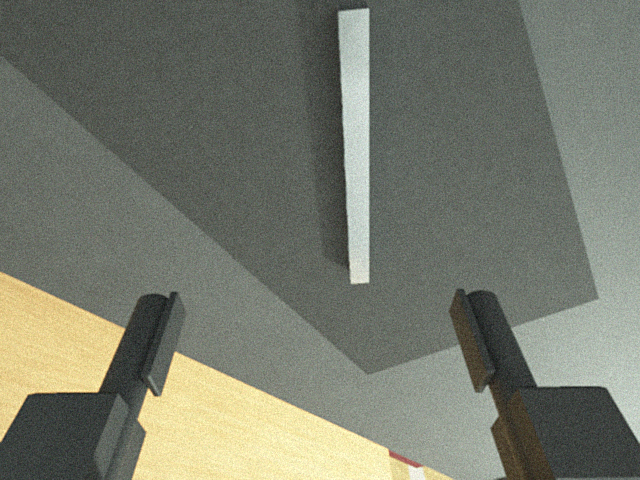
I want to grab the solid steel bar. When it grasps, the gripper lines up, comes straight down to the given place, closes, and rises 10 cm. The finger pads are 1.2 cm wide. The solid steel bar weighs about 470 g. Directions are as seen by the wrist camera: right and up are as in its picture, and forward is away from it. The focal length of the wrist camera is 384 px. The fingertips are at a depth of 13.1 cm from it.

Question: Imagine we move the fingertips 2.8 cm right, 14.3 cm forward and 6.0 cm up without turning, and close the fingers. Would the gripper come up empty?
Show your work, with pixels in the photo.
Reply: Open fingertips: [293, 185] and [422, 184]
Their height above the table: 2.1 cm
Way in: clear.
Between the pads: nothing. They close 0.4 cm short of it.
Answer: Yes

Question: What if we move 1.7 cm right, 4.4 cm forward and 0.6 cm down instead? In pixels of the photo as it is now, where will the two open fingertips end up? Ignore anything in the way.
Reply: [253, 300] and [454, 298]

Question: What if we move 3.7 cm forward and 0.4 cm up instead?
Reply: [213, 280] and [423, 278]

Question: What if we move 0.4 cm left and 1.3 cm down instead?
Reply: [170, 340] and [440, 337]

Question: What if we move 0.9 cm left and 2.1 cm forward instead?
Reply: [178, 293] and [409, 291]
